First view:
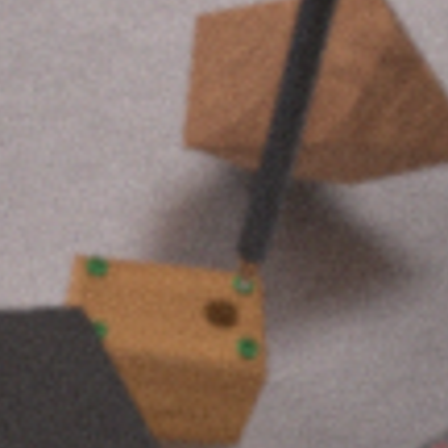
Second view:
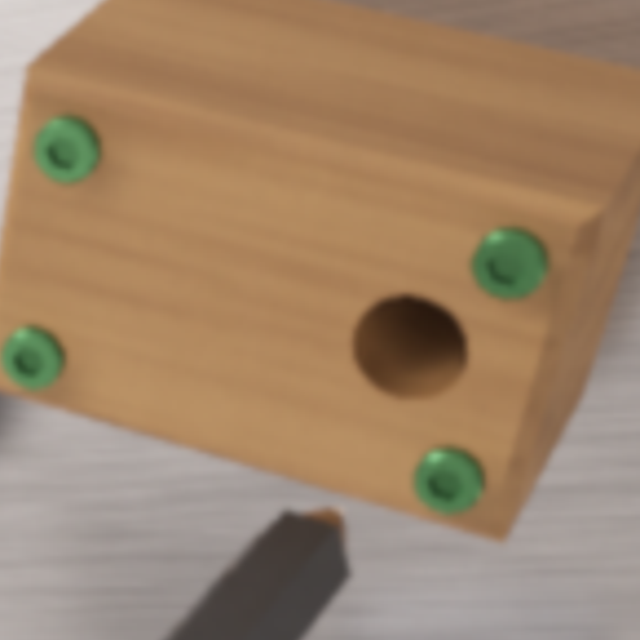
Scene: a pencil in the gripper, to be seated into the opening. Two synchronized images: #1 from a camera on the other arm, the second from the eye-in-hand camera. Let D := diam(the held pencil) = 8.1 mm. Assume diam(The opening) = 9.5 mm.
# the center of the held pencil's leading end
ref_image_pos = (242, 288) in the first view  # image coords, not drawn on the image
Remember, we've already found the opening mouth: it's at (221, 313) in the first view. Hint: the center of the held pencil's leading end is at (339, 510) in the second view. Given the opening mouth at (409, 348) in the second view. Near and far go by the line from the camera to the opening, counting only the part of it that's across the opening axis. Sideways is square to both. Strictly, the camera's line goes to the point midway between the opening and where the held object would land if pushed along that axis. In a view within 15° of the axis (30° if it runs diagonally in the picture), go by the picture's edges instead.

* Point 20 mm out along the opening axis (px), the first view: (241, 259)
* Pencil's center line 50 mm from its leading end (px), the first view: (291, 110)
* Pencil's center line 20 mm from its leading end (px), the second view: (264, 601)
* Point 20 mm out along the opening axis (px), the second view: (340, 451)
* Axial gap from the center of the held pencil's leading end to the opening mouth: 17 mm
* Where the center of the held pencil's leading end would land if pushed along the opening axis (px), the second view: (398, 419)
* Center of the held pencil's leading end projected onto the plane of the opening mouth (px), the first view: (225, 335)
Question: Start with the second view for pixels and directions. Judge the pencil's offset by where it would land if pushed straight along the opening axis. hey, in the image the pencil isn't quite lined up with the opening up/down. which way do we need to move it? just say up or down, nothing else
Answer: up
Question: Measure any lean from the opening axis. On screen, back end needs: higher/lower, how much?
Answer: Lower, 7°
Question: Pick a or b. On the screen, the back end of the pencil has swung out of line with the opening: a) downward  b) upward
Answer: b
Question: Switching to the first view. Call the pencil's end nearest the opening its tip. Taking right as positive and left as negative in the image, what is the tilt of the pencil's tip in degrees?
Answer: 3°
